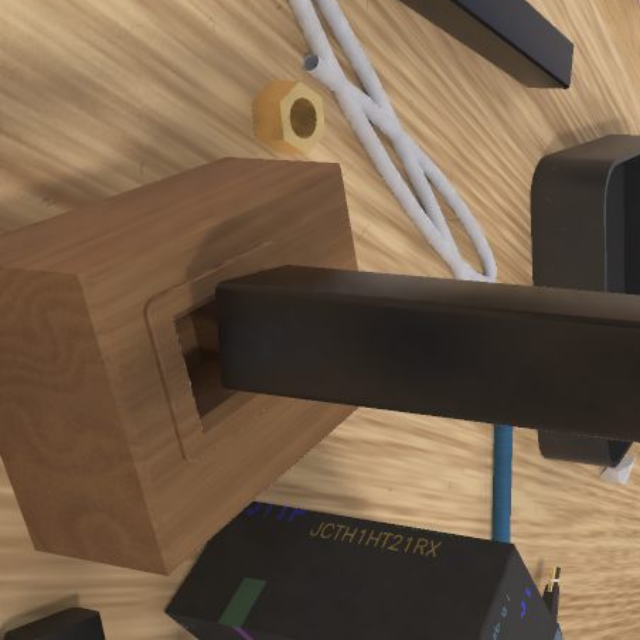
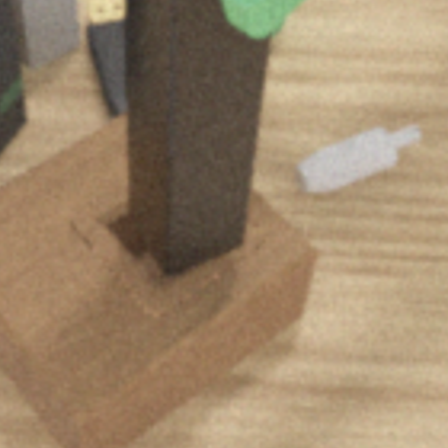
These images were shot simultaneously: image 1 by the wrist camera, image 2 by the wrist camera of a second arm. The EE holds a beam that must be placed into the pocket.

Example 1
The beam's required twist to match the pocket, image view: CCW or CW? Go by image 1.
CCW
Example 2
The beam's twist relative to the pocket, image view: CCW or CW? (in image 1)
CW
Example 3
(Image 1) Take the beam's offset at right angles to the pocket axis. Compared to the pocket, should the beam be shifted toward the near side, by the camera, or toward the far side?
Toward the far side, 3.5 mm.
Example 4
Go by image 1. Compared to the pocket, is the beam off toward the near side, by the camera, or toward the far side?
Toward the near side, 3.5 mm.
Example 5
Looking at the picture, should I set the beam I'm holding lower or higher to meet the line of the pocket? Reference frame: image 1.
lower
